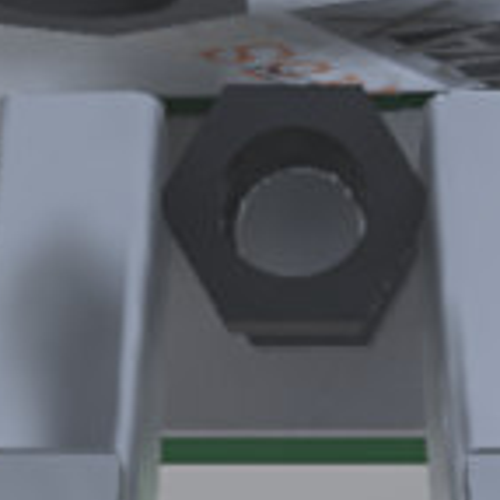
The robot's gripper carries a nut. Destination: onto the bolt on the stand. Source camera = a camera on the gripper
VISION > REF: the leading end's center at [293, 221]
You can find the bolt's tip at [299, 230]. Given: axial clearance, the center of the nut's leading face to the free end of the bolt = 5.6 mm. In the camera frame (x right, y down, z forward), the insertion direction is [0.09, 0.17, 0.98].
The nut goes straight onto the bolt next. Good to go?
No. Swing the nut's tail end 5 degrees left, pivoting on its leading end. Then guide it straight on.
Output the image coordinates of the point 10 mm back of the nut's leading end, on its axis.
[293, 201]
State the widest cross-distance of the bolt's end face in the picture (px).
129
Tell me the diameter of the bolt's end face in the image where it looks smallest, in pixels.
126
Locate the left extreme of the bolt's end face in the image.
[235, 231]
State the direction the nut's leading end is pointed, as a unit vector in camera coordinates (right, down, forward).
[0.00, 0.21, 0.98]
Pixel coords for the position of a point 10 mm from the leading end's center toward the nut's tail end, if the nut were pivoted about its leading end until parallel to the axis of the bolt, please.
[283, 205]
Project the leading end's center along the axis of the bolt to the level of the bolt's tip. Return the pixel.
[299, 230]
